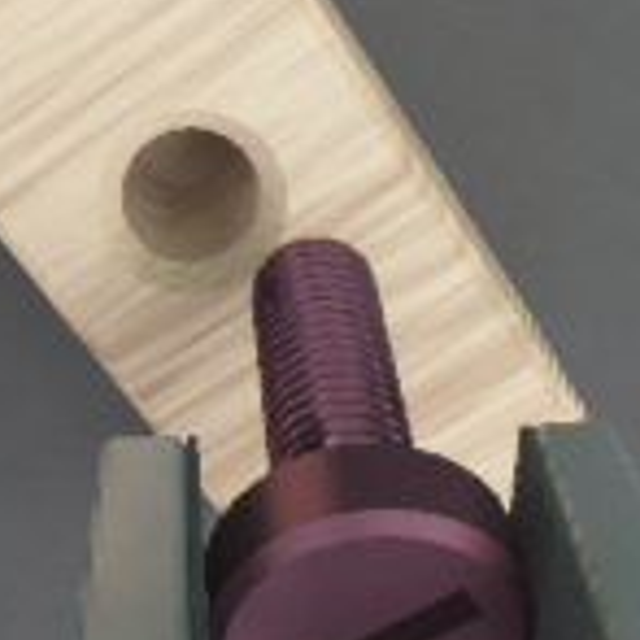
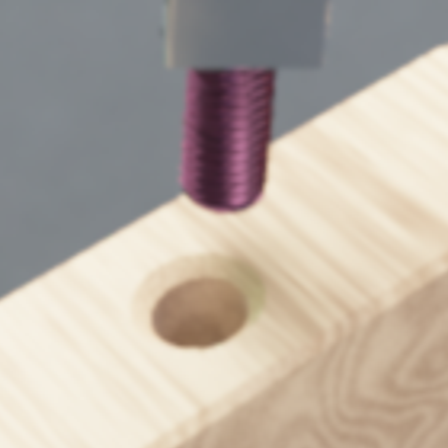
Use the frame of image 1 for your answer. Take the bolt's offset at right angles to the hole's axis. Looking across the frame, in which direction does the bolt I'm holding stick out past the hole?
To the right.
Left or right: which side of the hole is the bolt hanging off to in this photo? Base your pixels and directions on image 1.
right
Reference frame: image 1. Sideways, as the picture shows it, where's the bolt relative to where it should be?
Too far right
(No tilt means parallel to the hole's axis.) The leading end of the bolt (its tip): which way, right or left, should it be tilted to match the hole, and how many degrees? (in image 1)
Left, 2°
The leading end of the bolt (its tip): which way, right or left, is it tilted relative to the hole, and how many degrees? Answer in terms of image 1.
Right, 2°
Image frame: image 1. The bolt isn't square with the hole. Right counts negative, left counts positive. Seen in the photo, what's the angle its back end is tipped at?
2°
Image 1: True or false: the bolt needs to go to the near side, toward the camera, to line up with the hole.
True
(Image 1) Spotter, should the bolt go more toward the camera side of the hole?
Yes
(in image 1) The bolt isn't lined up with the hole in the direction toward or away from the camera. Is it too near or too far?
Too far
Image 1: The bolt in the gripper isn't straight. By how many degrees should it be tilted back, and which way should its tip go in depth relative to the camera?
9°, tip away from the camera
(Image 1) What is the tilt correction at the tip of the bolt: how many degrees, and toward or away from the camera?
9° away from the camera
